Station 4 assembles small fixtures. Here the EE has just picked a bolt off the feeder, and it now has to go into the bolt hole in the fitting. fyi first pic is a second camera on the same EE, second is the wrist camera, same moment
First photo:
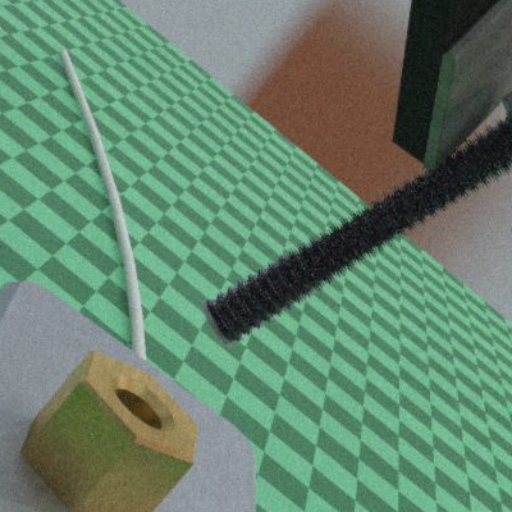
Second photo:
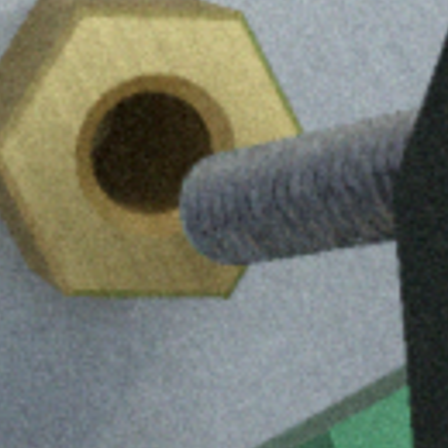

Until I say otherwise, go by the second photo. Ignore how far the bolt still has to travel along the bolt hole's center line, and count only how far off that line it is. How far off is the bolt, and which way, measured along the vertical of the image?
1.2 mm toward the bottom
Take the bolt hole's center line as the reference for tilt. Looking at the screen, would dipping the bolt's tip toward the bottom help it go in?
No
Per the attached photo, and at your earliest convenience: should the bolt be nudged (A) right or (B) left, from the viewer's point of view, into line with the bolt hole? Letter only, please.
B
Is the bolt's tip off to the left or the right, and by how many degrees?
The left, 15°
